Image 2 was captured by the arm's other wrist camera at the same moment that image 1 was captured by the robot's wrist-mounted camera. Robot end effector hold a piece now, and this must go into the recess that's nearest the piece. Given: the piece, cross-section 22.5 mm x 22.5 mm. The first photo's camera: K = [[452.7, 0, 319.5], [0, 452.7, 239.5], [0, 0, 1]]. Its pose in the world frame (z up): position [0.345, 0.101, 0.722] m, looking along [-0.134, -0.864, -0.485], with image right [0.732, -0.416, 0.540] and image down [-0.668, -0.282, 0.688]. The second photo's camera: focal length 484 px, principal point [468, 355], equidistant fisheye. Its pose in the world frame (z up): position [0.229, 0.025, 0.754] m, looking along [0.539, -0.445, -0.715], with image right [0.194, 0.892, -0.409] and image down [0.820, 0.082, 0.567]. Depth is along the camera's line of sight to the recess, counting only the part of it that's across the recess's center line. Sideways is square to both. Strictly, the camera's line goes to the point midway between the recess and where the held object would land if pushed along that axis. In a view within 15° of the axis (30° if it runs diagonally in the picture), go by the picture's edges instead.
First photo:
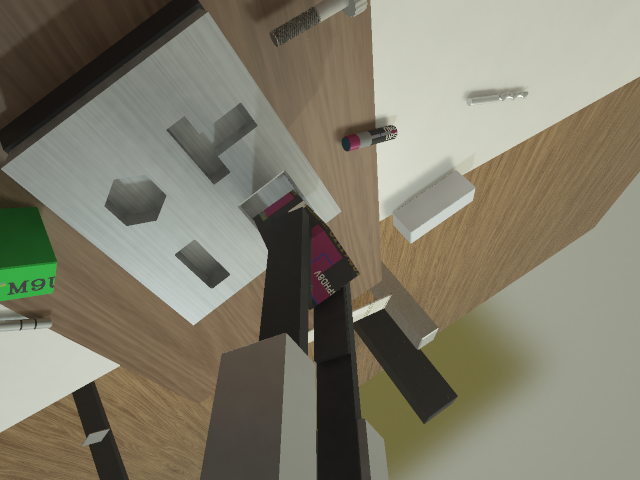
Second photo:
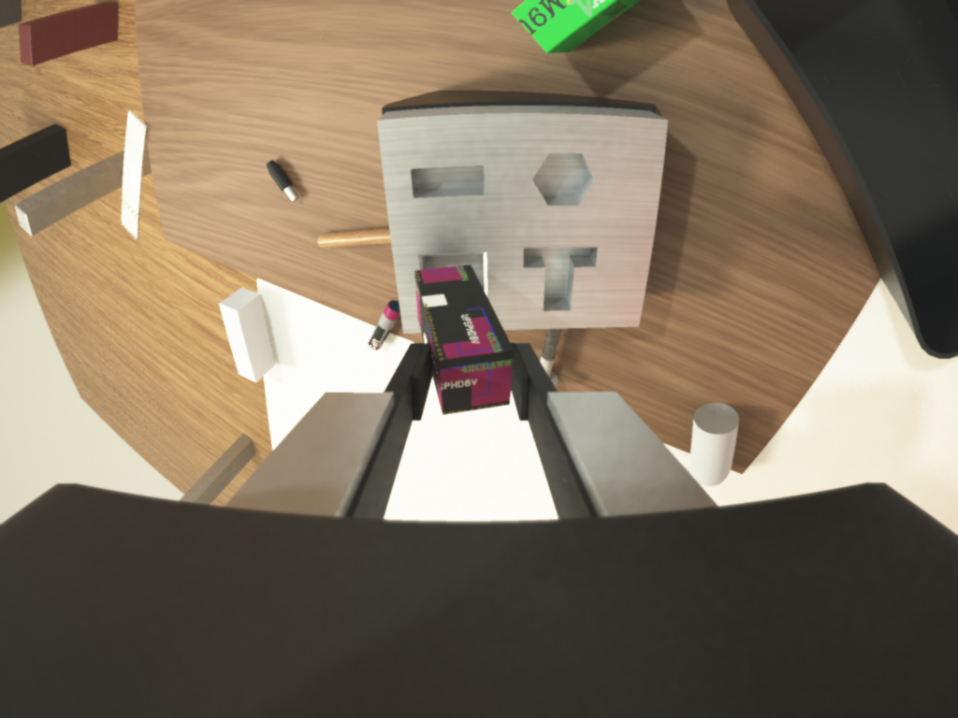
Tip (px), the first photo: [286, 222]
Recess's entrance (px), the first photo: [277, 208]
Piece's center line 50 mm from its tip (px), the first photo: [312, 261]
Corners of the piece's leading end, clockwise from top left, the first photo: [252, 218], [292, 189], [318, 226], [280, 254]
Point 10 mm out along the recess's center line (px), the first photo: [283, 217]
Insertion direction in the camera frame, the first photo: [-0.38, -0.47, 0.80]
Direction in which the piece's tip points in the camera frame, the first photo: [-0.26, -0.32, 0.91]
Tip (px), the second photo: [443, 292]
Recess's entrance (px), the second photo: [454, 283]
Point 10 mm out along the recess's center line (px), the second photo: [453, 294]
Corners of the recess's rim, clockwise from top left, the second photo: [421, 257], [483, 254], [485, 307], [426, 309]
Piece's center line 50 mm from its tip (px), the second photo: [470, 367]
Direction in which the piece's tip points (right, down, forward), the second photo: [-0.22, -0.59, 0.78]
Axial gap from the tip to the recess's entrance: 8.5 mm
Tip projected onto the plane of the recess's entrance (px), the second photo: [444, 282]
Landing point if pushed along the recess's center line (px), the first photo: [280, 214]
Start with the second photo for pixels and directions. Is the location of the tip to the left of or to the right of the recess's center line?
Left
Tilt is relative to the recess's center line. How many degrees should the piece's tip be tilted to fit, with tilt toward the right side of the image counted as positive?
12°
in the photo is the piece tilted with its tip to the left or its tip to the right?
left
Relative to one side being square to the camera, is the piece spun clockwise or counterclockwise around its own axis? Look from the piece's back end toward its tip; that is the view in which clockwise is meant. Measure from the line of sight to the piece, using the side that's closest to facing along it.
Clockwise
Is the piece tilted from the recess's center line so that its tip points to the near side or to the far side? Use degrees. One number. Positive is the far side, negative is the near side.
2
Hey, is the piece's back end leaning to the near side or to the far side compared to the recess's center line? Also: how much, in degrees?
Near side, 2°
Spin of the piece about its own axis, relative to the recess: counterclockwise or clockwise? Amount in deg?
Clockwise, 2°
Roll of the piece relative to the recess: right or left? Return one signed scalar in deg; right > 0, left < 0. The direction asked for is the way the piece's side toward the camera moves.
2
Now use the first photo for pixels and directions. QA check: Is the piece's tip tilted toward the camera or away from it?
The tip is tilted 12° away from the camera.
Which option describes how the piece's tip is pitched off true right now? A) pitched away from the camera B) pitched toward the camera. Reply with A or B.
A
